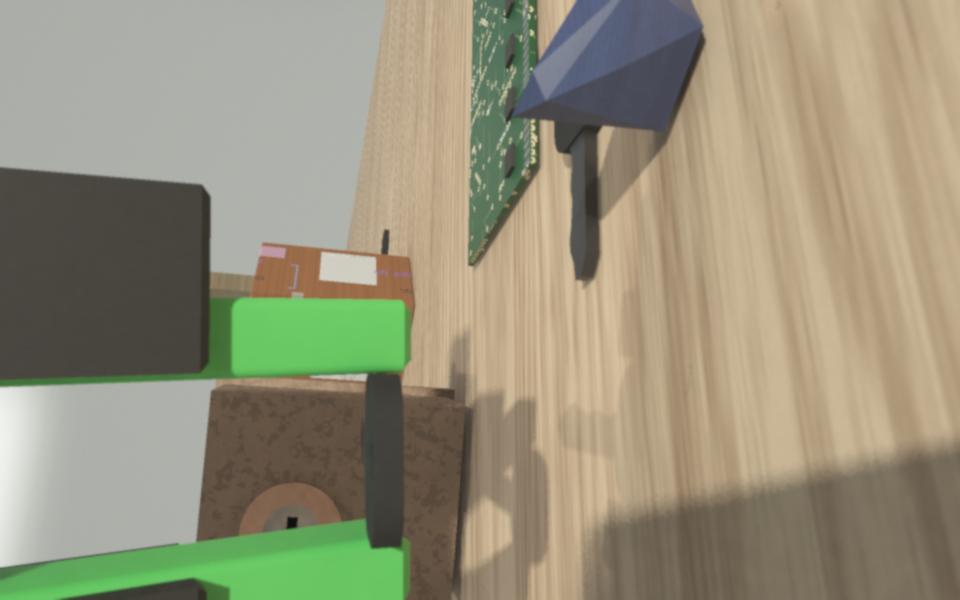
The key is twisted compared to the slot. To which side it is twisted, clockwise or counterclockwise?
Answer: Counterclockwise

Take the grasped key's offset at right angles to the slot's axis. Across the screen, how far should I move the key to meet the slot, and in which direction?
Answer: 13 mm to the left

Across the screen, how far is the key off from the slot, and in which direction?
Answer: 13 mm to the right

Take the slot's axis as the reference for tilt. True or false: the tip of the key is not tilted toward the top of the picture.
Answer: True

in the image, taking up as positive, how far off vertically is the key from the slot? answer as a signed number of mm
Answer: +30 mm

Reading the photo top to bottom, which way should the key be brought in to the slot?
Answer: Toward the bottom
